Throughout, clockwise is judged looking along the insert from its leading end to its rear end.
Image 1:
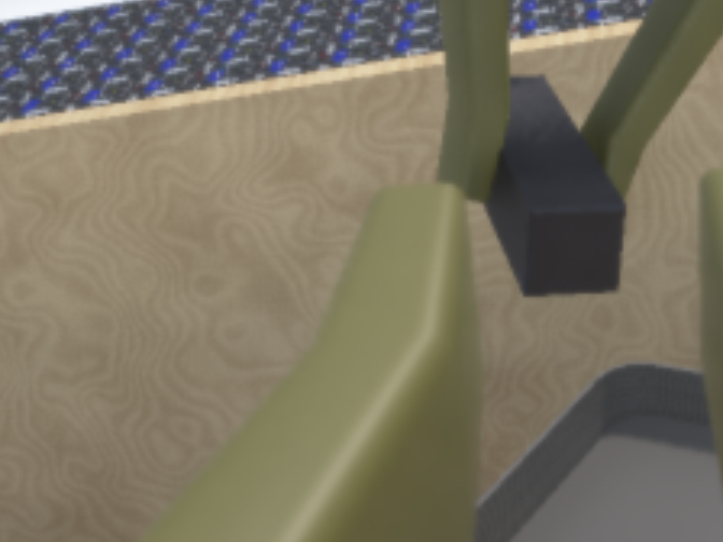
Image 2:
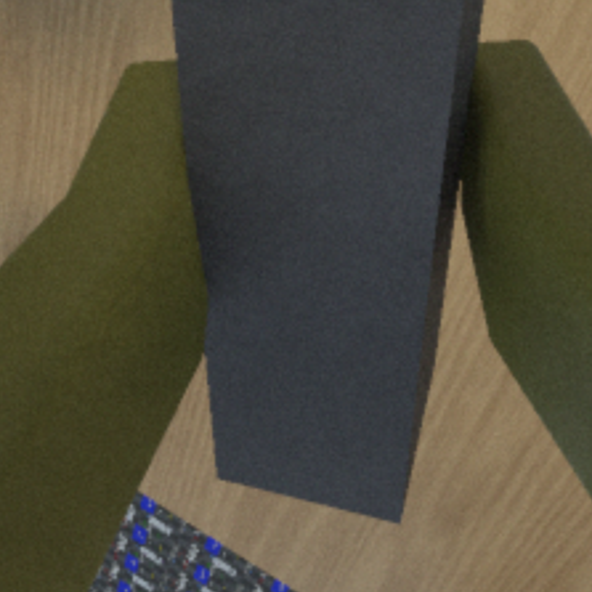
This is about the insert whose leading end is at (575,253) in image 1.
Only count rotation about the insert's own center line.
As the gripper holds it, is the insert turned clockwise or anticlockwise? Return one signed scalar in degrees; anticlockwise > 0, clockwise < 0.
+16
